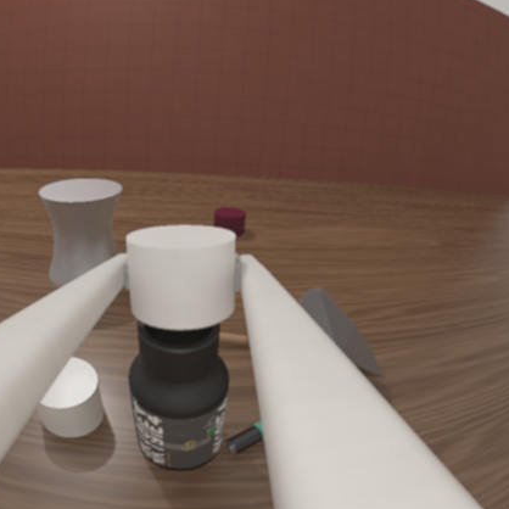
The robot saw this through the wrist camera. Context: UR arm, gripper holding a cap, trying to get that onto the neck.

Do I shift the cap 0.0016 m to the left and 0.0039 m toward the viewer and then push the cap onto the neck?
Not yet. That move goes the wrong way. Tilt the cap's rear end 3 deg to the right and 11 deg toward the viewer, pivoting on its lower end. Shift the cap 0.0016 m to the left and 0.0039 m away from the viewer. Then guide it straight on.
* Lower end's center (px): [182, 306]
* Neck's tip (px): [178, 323]
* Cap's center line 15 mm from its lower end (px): [181, 269]
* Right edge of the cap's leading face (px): [233, 304]
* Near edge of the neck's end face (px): [178, 350]
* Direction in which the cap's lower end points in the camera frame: [0.00, 0.99, 0.13]
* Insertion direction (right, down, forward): [-0.07, 0.95, 0.31]
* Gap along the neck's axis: 0.0115 m
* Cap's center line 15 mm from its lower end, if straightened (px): [183, 272]
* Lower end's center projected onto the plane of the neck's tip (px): [182, 329]
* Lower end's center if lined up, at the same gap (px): [178, 300]
